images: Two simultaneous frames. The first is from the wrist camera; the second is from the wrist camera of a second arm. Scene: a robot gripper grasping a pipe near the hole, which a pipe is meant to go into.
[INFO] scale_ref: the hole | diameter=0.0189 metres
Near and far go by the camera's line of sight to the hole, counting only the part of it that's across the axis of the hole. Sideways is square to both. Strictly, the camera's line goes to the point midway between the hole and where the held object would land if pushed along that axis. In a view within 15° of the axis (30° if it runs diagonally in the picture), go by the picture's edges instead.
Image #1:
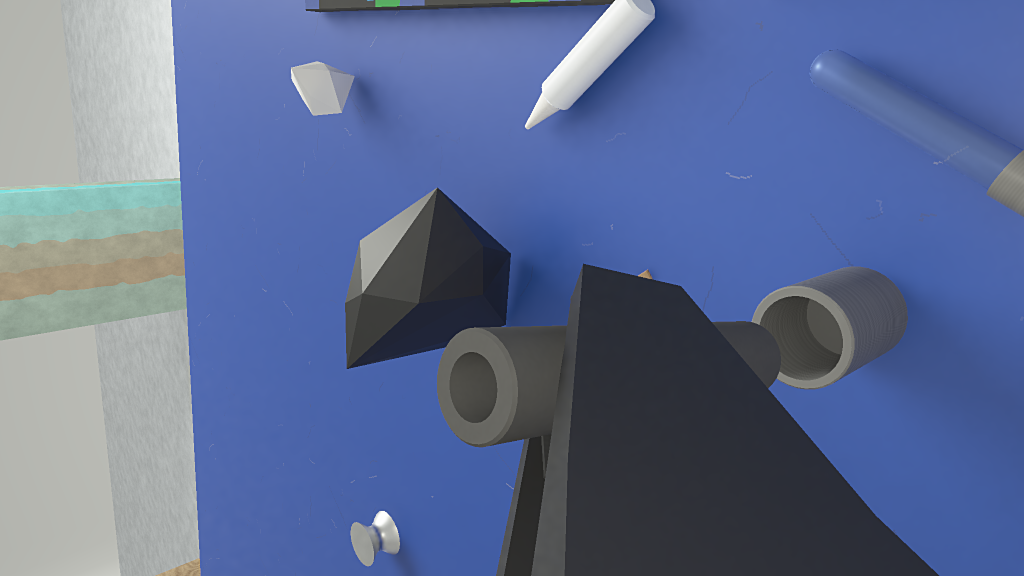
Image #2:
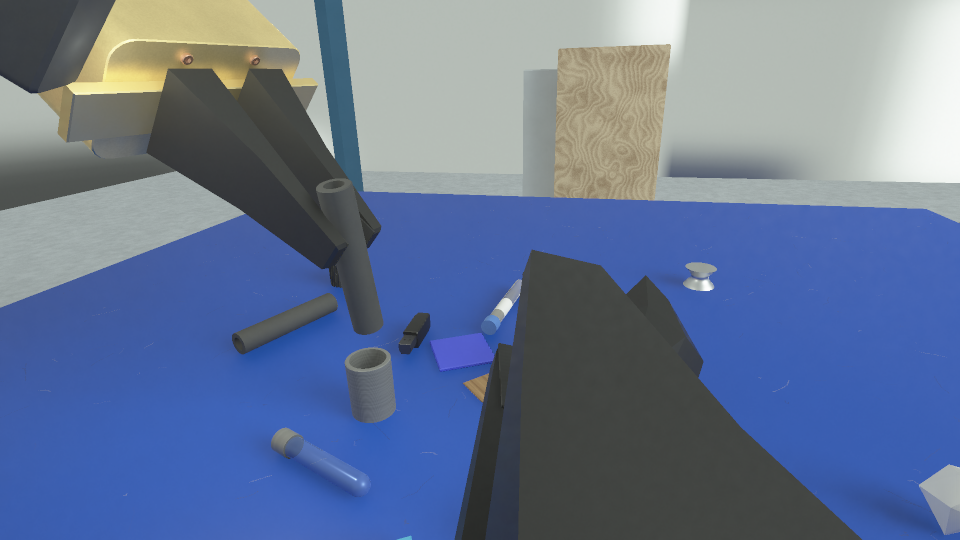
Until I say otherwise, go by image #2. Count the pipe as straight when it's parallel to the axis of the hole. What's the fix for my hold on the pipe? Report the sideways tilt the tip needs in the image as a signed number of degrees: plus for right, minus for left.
-5°
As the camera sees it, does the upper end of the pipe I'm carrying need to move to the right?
Yes
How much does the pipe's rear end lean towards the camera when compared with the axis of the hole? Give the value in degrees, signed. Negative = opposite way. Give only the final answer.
10
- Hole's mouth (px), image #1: [798, 338]
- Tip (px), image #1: [744, 358]
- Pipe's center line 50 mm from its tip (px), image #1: [593, 374]
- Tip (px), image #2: [368, 325]
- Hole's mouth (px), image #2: [367, 358]
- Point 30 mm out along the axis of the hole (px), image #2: [361, 305]
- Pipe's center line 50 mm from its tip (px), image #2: [346, 237]
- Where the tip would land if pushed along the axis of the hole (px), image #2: [372, 358]
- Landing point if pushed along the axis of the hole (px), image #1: [788, 338]
